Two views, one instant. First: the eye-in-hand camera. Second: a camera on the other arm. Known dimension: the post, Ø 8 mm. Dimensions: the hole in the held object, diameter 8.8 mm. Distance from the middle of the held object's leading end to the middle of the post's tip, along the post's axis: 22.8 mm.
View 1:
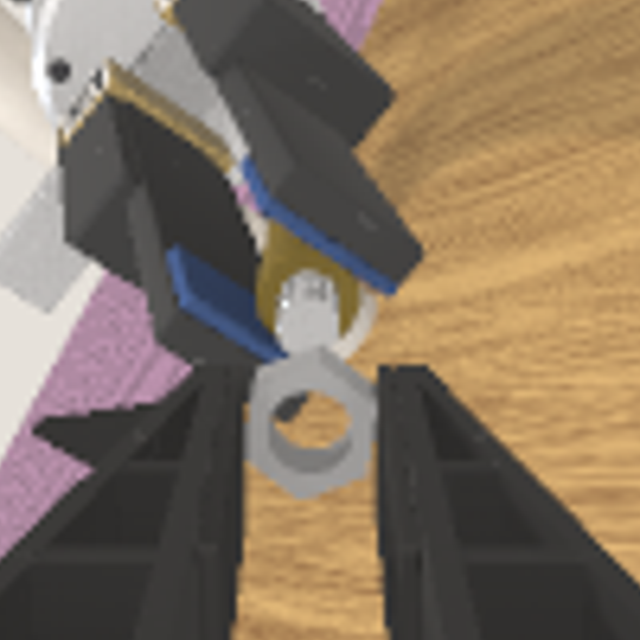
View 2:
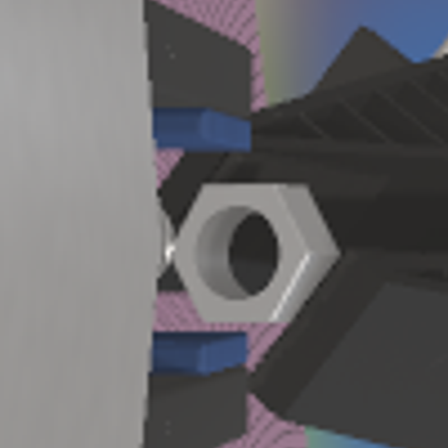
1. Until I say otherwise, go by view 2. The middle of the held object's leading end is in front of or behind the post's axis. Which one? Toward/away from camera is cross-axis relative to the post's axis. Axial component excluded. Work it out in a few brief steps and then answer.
View 2: leading end at [236, 253], post at [133, 240]
View 1: leading end at [312, 409], post at [307, 329]
Let g be the gap along the axis, d the offset away from view 2's camera, and s the offset downward in view 2
s ≈ 1.0 mm
In view 2 it looks 9.6 mm out along the axis: 0.48 g - 0.88 d + 0.01 s = 9.6
In view 1 it looks 8.4 mm out along the axis: 0.29 g + 0.58 d + 0.76 s = 8.4
Solving: g = 23.0 mm, d = 1.7 mm
Answer: Behind

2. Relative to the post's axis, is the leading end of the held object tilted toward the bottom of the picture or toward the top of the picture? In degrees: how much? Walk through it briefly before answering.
Leading end at [236, 253]
10 mm back along its center line: [283, 254]
If it were straight, that would be at [282, 252]
The difference has a component of 1.7 px toward the bottom of the picture
At about 10.36 px/mm, that's 1.7 / 10.36 = 0.2 mm
Its rear end leans asin(0.2 / 10) = 1° that way, so its leading end points toward the top of the picture
Answer: Up, 1°

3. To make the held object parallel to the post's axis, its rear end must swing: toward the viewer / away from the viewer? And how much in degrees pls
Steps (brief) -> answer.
Leading end at [236, 253]
10 mm back along its center line: [283, 254]
If it were straight, that would be at [282, 252]
The difference has a component of 1.7 px toward the viewer
At about 9.46 px/mm, that's 1.7 / 9.46 = 0.2 mm
Its rear end leans asin(0.2 / 10) = 1° that way, so its leading end points away from the viewer
Answer: Away, 1°
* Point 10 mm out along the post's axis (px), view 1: [307, 354]
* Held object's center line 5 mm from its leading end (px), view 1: [310, 426]
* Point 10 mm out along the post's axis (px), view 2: [188, 241]
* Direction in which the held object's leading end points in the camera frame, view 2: [-0.51, -0.01, -0.86]
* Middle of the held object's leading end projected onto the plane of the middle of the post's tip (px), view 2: [116, 253]
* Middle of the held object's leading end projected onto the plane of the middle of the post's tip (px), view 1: [312, 343]

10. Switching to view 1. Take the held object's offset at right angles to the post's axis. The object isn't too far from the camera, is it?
Yes, it is.
